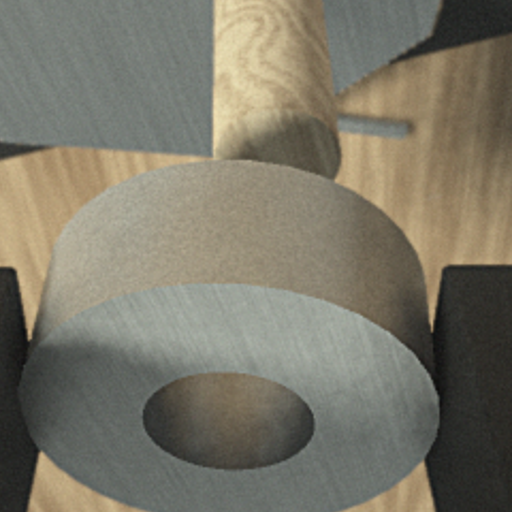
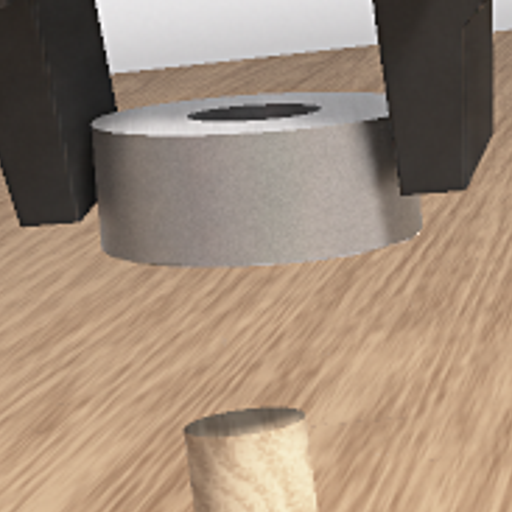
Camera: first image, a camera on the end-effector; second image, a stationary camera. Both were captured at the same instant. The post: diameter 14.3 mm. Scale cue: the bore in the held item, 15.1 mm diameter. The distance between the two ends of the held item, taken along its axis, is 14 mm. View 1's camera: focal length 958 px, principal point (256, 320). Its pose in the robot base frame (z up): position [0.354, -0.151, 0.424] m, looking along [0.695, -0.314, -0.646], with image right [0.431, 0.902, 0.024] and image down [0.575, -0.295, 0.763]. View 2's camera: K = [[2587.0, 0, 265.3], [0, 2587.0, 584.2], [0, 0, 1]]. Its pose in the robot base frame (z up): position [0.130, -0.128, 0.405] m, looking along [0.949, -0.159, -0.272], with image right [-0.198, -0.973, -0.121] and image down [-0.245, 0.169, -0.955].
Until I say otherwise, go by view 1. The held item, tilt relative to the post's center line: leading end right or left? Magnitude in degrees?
right, 3.5 degrees
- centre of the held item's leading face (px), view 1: (236, 303)
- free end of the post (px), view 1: (277, 161)
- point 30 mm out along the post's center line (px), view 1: (290, 377)
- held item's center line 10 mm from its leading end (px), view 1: (231, 386)
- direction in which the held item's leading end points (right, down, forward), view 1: [0.04, -0.76, 0.65]
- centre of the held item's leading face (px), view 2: (261, 238)
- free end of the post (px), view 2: (244, 422)
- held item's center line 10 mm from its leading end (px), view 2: (256, 149)
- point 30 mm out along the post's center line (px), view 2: (211, 162)
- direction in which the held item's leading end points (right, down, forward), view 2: [0.06, 0.95, 0.29]
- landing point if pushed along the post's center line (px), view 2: (284, 419)
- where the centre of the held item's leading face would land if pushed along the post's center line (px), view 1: (234, 160)

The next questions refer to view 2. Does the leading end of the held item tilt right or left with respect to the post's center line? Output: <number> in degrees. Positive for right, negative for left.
-3.3

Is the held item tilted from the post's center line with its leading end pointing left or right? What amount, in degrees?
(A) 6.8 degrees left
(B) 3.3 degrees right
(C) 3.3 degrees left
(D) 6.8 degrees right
C

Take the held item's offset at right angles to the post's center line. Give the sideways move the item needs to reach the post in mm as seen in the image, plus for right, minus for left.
-4.6 mm

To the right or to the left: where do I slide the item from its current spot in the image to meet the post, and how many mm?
To the left, 4.6 mm

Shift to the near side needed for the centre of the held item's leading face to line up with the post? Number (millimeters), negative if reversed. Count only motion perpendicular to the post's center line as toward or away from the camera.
-1.5

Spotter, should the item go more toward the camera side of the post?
No
